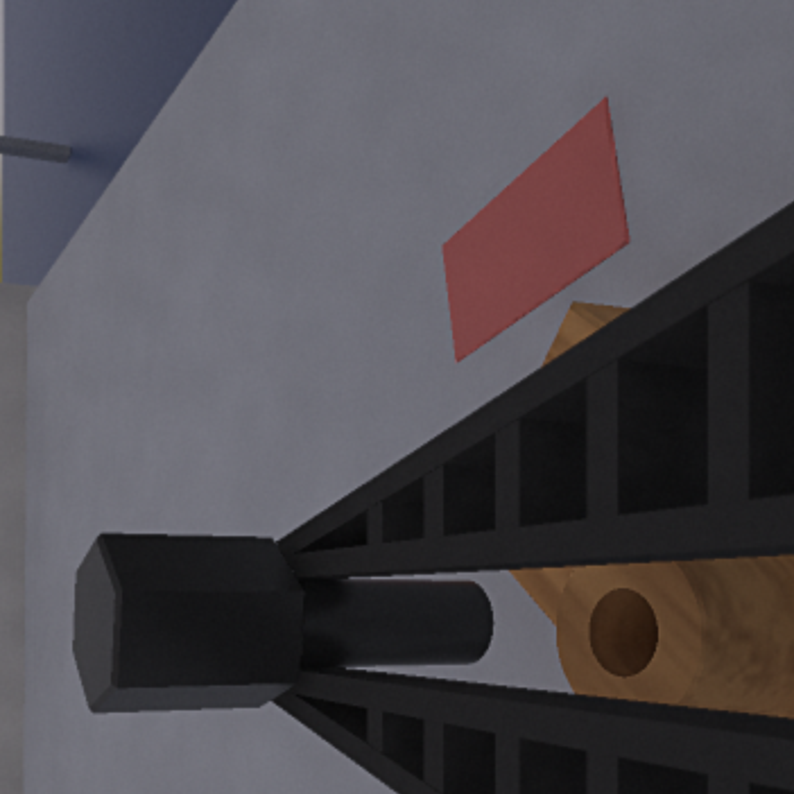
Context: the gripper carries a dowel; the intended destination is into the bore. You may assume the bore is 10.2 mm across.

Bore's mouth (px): (622, 632)
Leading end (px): (465, 622)
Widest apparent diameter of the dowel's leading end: 84 px
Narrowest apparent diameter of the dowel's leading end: 53 px
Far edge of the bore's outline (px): (588, 632)
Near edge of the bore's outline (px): (658, 632)
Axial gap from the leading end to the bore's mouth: 1.95 cm
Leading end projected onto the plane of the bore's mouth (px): (607, 621)
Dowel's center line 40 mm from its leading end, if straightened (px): (119, 623)
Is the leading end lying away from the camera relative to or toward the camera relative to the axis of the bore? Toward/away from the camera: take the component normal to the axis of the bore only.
Away
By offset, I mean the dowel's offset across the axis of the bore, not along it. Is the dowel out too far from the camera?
Yes
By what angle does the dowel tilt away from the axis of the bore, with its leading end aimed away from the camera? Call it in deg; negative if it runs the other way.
0.6
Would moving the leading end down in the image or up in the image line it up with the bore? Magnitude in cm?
Down, 0.13 cm
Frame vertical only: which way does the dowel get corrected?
Toward the bottom
